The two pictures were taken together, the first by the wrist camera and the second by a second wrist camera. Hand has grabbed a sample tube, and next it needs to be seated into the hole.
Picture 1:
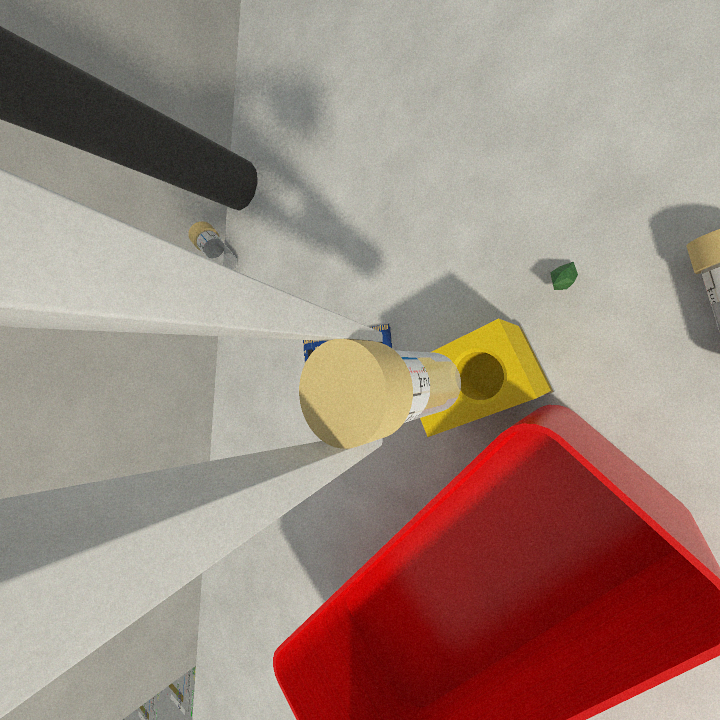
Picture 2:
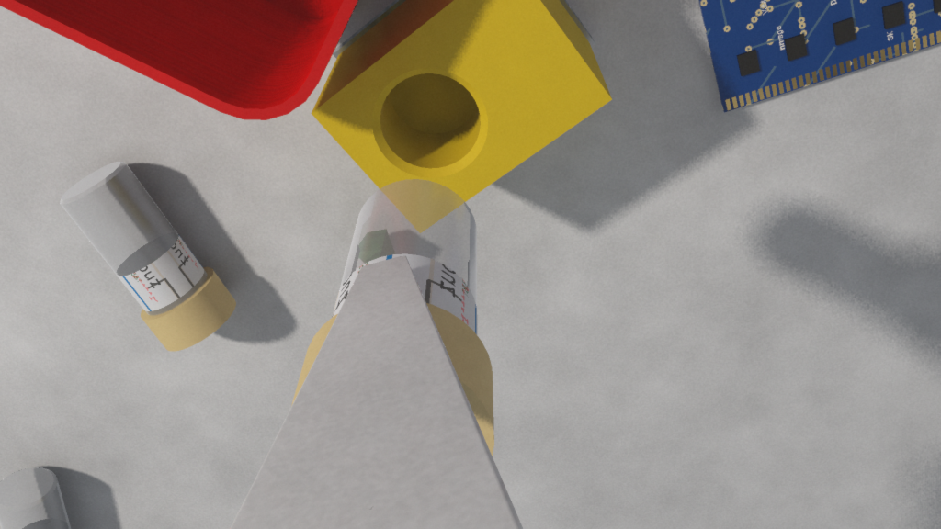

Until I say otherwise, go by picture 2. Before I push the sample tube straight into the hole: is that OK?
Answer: Yes. It's lined up and straight, so push it straight in.

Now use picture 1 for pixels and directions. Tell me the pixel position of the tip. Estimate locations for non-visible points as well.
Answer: (432, 382)

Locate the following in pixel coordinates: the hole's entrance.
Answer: (477, 376)

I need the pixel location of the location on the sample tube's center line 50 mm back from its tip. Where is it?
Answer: (358, 391)

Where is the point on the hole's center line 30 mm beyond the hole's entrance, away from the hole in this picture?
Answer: (457, 378)

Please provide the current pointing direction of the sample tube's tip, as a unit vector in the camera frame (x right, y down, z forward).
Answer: [0.56, 0.00, 0.83]

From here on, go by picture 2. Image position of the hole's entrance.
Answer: (430, 124)

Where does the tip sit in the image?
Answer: (416, 231)

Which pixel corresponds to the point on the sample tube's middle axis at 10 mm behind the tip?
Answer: (413, 257)

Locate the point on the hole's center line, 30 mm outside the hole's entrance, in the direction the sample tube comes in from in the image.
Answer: (423, 175)

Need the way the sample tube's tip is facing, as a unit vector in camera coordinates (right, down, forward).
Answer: [0.01, -0.50, 0.86]

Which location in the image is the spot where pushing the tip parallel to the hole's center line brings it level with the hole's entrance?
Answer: (430, 123)

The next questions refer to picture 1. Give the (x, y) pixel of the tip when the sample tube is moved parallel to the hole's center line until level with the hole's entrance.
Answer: (477, 376)
